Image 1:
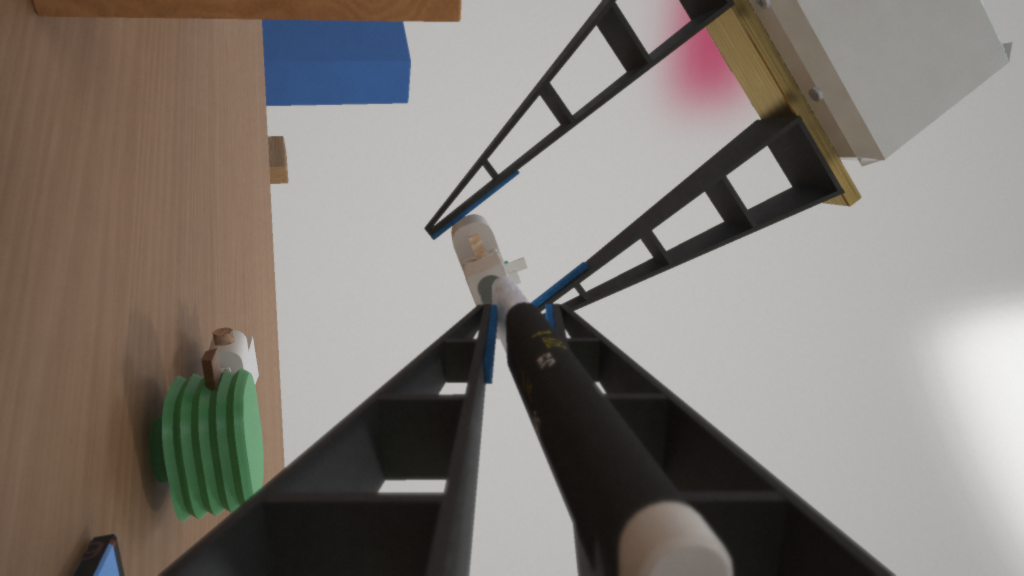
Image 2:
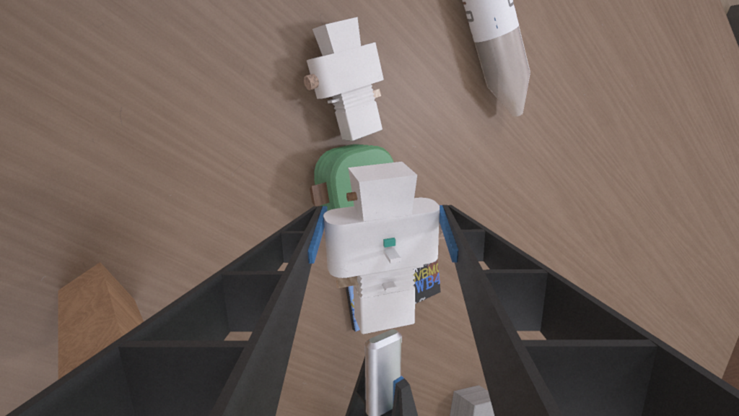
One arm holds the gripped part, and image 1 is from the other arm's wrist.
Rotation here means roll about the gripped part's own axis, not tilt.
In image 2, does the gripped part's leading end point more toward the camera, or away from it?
Away
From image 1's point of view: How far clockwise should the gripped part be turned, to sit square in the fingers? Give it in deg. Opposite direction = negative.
-17.0
